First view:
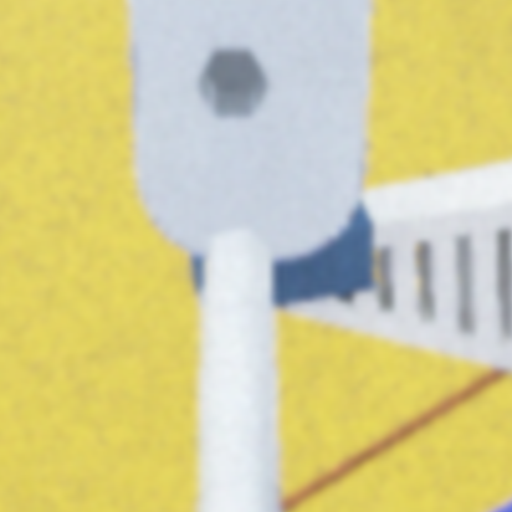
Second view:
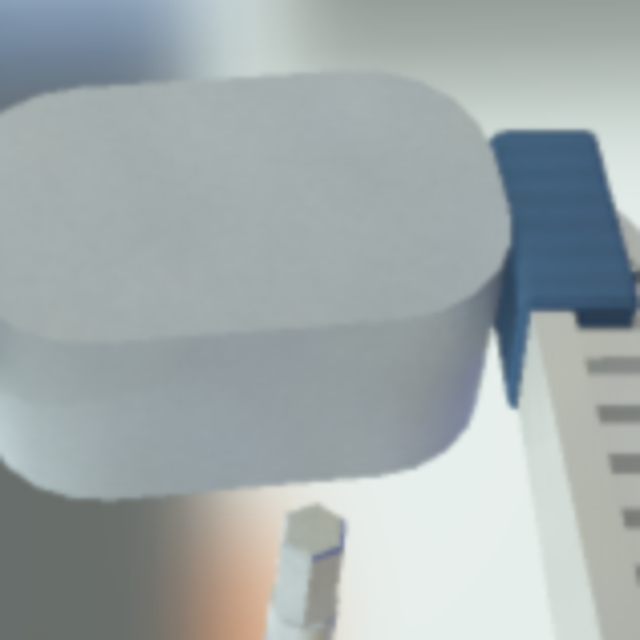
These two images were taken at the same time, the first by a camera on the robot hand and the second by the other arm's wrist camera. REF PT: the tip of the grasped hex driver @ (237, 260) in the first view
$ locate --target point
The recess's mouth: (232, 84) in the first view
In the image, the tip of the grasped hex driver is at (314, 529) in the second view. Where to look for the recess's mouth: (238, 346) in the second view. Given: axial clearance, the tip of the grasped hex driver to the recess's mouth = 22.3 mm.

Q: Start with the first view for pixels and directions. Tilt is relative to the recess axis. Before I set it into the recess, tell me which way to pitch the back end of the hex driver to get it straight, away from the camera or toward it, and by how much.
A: Away from the camera by 2°
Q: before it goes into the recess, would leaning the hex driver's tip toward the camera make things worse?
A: no
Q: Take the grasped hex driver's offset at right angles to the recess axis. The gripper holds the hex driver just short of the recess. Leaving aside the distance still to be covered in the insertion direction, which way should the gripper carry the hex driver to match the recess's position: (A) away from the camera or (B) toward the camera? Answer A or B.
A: B
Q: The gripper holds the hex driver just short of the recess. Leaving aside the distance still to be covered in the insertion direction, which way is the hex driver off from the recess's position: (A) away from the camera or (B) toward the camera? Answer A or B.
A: A
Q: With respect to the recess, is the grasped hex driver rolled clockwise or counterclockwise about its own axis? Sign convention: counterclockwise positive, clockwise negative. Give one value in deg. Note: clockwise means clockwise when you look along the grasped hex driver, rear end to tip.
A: 12
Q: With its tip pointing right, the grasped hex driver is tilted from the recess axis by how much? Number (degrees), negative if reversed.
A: -1
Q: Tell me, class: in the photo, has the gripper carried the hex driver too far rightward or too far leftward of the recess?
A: It has carried it too far rightward.
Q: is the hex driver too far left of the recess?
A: no
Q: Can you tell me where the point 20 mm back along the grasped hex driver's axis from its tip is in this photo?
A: (237, 359)
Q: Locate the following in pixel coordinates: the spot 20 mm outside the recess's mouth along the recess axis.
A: (229, 171)
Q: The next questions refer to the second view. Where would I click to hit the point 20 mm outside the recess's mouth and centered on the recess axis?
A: (233, 513)
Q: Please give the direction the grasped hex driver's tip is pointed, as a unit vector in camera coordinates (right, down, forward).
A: [0.03, -0.63, -0.77]
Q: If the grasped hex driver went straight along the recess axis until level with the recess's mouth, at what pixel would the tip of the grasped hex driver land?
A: (330, 345)
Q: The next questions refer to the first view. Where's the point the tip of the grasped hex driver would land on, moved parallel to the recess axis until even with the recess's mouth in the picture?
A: (239, 158)
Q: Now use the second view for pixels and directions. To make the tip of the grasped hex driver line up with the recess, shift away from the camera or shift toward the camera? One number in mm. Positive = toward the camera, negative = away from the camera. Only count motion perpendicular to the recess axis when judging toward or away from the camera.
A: 0.5
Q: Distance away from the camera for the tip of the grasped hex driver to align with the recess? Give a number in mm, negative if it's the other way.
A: -0.5
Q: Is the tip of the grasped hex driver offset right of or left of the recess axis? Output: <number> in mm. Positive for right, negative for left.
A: 6.2
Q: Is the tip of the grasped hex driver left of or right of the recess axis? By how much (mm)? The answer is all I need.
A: 6.2 mm right
